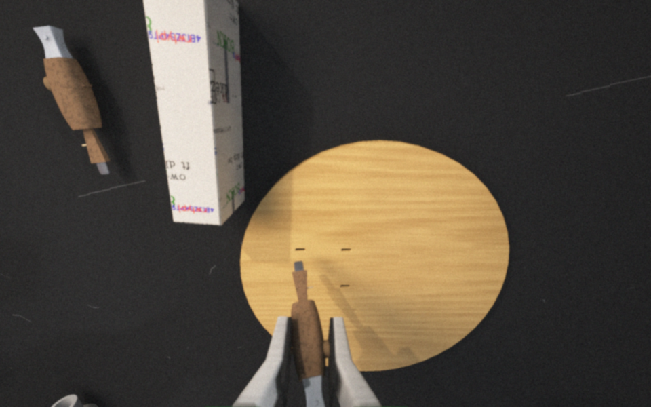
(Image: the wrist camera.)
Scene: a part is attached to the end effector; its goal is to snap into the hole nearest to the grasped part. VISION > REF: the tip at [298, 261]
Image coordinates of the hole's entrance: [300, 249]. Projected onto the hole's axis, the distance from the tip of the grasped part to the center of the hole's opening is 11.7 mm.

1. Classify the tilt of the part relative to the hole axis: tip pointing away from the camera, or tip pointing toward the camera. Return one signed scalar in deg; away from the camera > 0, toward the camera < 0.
-26
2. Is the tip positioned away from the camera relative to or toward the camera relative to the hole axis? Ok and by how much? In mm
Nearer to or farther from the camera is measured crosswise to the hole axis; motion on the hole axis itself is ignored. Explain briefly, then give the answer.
Tip at [298, 261], hole at [300, 249]
Gap along the axis ≈ 11.7 mm
Pushed straight in, it lands at [300, 249]
Its miss has a component of 0.1 px toward the camera
Scale that way ≈ 1.57 px/mm
Offset = 0.1 / 1.57 = 0.1 mm
Answer: 0.1 mm toward
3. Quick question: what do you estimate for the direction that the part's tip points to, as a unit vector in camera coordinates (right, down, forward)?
[-0.18, -0.74, 0.65]
